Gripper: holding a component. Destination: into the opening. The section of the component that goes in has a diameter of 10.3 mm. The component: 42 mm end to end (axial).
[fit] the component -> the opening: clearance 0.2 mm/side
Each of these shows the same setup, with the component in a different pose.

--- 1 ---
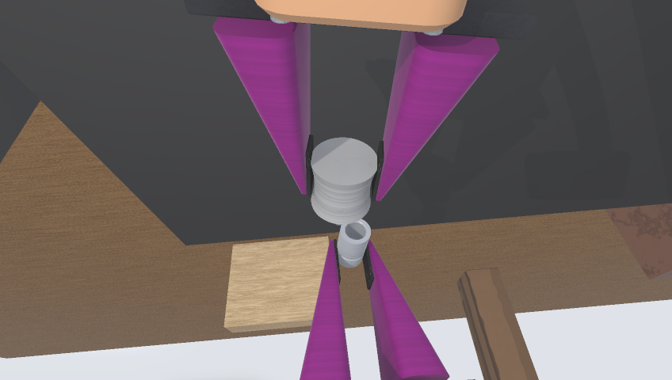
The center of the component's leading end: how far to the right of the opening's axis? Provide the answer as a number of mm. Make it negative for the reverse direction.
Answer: -9.4
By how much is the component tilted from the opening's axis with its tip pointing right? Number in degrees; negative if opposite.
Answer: 4

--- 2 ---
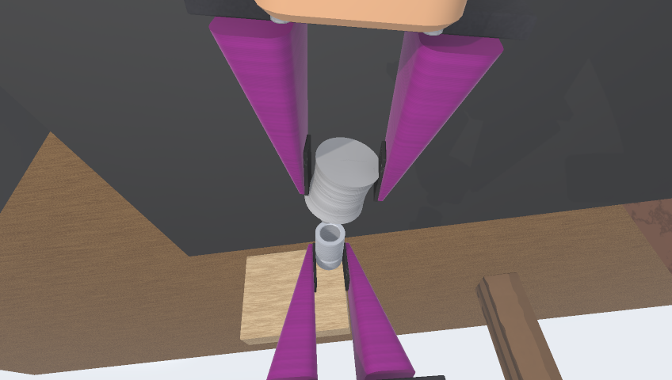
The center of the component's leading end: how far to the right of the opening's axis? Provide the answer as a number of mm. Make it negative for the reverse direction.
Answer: -2.2
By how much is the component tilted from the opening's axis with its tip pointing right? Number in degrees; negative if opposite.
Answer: -11

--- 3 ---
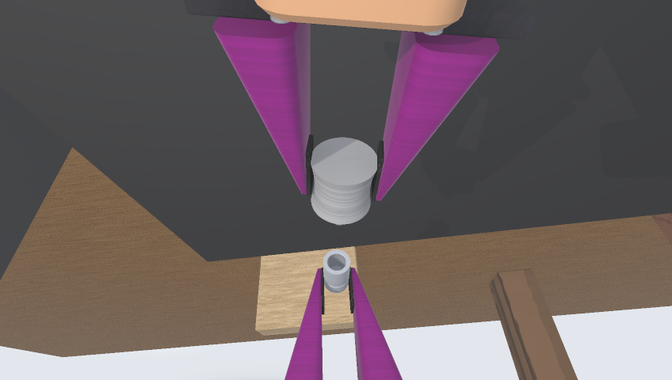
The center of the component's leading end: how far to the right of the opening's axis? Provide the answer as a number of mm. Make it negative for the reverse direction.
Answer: 0.4
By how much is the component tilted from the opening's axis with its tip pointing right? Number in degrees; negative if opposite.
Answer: -2

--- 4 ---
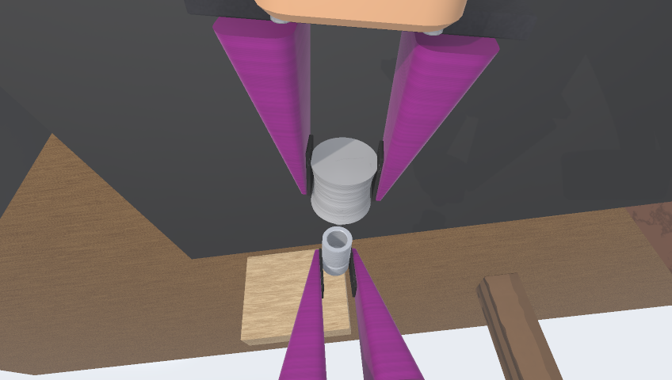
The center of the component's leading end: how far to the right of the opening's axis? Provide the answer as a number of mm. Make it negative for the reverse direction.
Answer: 0.1
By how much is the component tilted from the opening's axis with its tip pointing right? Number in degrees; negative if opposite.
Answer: 0
